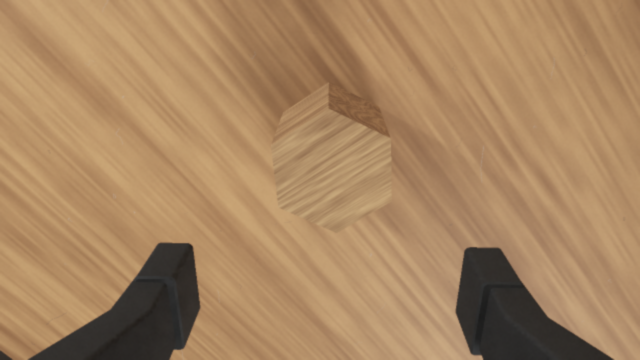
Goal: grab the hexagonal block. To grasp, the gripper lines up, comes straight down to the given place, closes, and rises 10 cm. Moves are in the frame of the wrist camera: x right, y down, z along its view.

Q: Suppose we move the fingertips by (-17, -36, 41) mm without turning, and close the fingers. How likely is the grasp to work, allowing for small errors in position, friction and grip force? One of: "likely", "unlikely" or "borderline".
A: borderline
